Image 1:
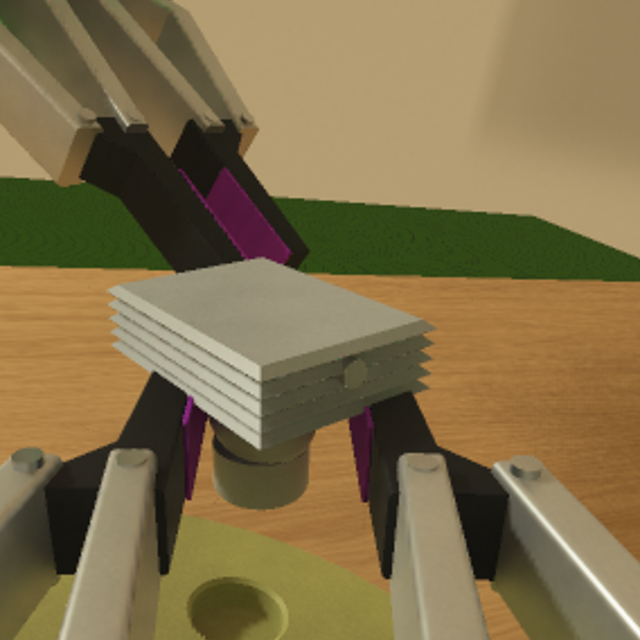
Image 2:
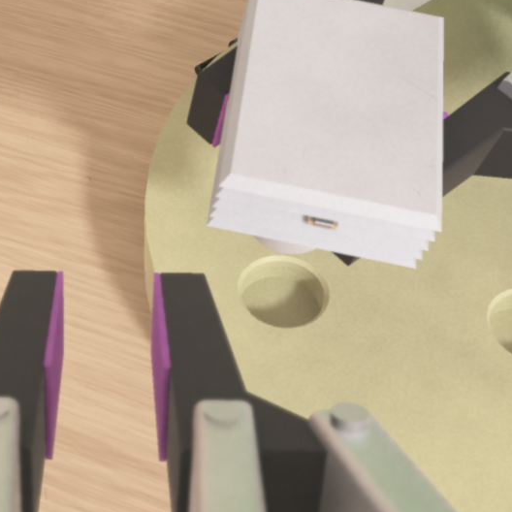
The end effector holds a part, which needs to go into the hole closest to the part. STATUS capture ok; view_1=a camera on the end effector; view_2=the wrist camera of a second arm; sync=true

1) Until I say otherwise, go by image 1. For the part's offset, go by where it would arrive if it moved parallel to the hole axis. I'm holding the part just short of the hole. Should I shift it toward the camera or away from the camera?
I should shift it toward the camera.

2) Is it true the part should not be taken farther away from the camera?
Yes

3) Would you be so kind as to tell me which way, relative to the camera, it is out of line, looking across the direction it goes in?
Away from the camera

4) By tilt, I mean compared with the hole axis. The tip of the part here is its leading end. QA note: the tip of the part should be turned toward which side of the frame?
Left

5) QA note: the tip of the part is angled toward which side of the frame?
Right

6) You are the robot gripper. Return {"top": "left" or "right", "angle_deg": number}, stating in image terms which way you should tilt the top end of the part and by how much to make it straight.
{"top": "right", "angle_deg": 8}
